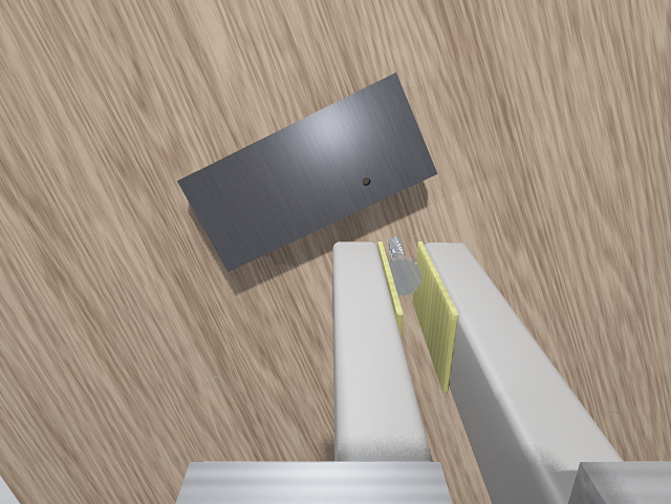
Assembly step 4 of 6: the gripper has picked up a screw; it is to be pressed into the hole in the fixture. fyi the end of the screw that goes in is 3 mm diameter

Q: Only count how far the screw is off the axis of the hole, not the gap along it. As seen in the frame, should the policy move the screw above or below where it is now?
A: Above

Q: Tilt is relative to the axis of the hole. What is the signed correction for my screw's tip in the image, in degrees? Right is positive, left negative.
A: -5°

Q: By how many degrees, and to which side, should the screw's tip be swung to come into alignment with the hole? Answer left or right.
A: 5 degrees, left

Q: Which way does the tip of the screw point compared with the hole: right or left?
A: Right
